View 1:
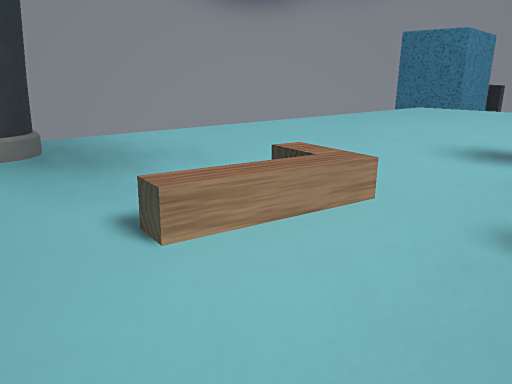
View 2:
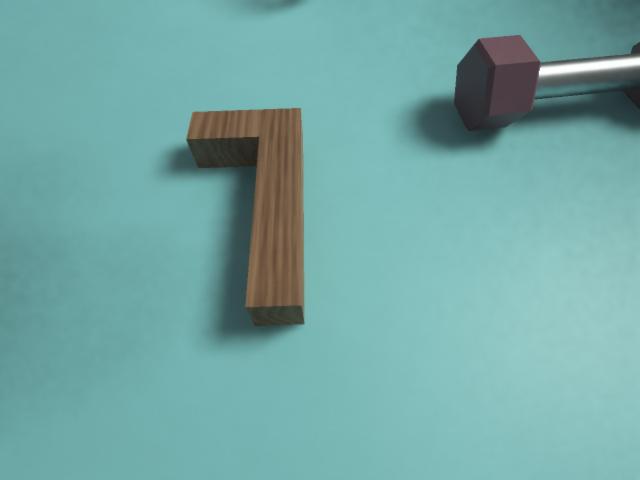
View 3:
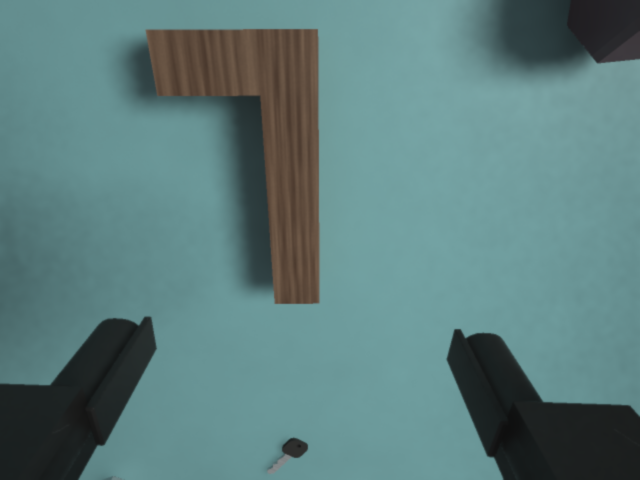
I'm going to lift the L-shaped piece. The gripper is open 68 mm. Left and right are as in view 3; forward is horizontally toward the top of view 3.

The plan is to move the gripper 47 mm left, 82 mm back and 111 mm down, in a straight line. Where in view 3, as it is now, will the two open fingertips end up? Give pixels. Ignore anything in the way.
(174, 318) and (290, 323)

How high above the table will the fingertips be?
30 mm

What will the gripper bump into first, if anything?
Nothing

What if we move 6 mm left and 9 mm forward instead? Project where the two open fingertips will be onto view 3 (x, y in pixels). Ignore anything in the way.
(120, 300) and (429, 313)

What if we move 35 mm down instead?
(197, 258) and (415, 267)
